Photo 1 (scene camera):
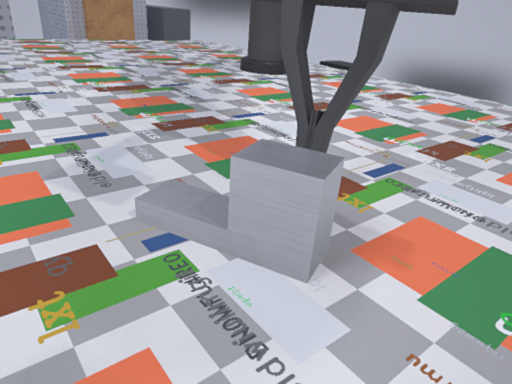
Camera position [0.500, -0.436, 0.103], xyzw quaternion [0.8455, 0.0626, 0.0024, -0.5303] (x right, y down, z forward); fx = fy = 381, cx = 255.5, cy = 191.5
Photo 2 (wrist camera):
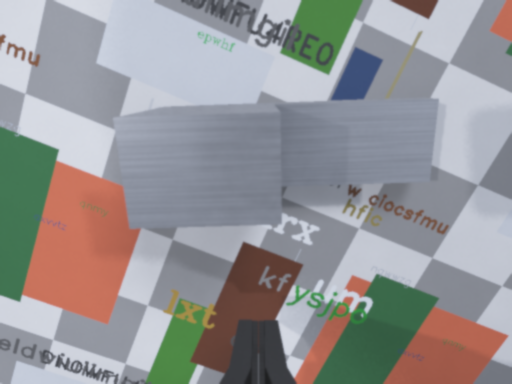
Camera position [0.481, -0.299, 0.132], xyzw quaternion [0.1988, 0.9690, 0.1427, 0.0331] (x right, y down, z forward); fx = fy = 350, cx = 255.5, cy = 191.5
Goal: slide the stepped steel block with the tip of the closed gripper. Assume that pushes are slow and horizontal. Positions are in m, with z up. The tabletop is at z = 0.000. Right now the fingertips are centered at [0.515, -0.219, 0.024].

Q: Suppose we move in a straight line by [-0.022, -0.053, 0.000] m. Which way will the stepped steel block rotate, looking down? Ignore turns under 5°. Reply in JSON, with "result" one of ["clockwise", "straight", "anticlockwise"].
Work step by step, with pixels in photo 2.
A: The push goes from [258, 333] to [256, 182].
In photo 2, it goes mostly up.
The center of mass is at [253, 151].
The push's line passes through the center of mass.
Pushing up, through the center of mass, slides it with almost no turn.
Answer: {"result": "straight"}

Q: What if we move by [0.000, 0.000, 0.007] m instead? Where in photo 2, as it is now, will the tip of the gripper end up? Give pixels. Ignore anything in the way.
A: [258, 347]

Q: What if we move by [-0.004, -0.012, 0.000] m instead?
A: [254, 305]
